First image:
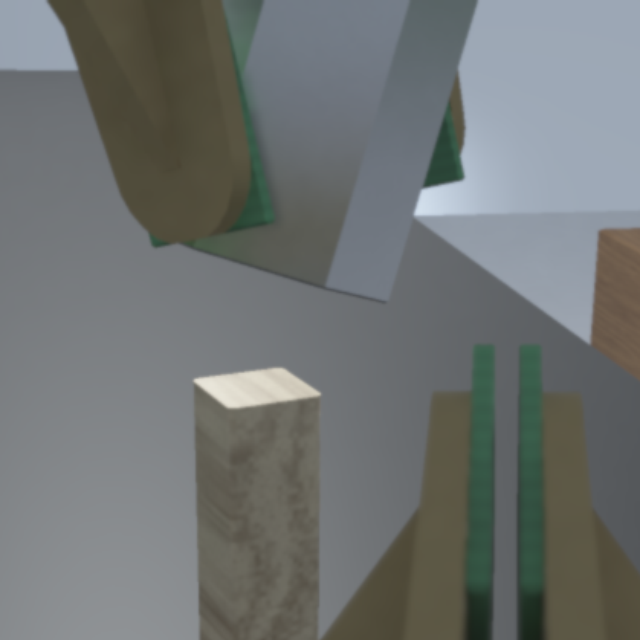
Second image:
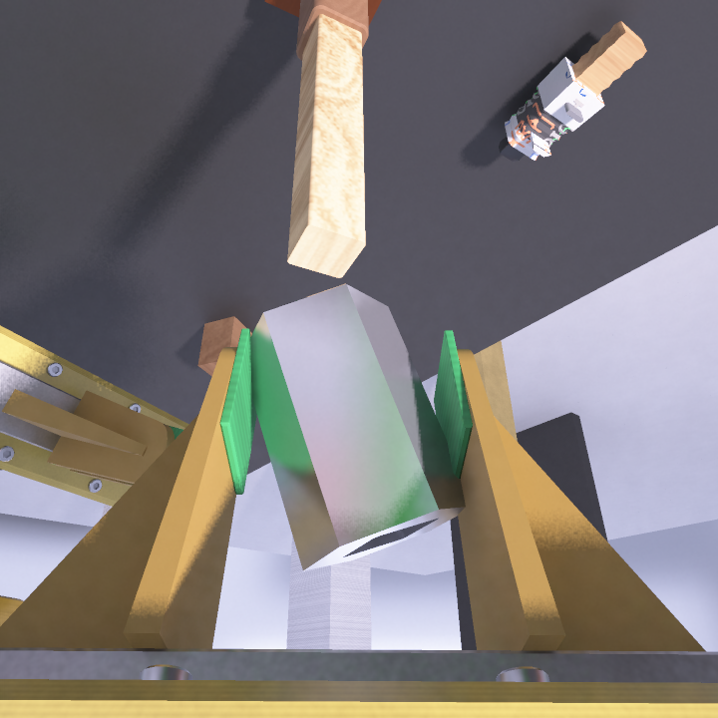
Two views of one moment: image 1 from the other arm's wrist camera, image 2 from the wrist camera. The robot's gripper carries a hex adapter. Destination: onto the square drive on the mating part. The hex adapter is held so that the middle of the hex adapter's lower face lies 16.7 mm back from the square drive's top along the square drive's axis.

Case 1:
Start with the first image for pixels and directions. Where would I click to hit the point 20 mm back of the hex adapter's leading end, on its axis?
[313, 109]

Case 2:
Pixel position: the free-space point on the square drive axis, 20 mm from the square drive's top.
[255, 234]

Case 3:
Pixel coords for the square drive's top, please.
[256, 387]

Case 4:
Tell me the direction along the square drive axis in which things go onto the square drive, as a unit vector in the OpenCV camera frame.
[-0.05, 0.94, 0.33]

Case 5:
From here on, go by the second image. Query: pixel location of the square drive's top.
[325, 253]

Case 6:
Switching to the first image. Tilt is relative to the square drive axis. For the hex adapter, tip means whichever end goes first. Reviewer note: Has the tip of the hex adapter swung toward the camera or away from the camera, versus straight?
The tip has swung 11.7° toward the camera.

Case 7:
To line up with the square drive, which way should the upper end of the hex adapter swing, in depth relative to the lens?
Toward the lens

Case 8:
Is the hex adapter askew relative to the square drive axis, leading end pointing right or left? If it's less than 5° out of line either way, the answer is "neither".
Left

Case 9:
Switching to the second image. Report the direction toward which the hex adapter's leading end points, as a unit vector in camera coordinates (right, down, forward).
[-0.33, -0.85, 0.41]

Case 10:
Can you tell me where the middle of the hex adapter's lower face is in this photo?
[314, 330]

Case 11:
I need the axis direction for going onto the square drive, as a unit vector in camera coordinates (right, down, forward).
[0.00, -0.86, 0.51]

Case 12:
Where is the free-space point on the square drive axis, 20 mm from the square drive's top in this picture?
[323, 334]

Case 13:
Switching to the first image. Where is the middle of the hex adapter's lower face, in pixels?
[267, 267]

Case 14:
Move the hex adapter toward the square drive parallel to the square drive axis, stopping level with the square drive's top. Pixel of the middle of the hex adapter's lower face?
[267, 396]

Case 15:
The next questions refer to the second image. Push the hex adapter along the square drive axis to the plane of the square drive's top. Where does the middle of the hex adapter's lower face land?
[317, 264]

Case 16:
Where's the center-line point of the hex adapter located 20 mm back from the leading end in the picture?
[348, 422]

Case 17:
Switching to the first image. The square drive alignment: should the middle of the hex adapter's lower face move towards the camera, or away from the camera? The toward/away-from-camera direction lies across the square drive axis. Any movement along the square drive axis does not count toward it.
Away

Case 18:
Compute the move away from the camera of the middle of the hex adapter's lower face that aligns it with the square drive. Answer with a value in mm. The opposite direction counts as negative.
+3.8

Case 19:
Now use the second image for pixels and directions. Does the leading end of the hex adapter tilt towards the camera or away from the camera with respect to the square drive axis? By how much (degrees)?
3.7° towards
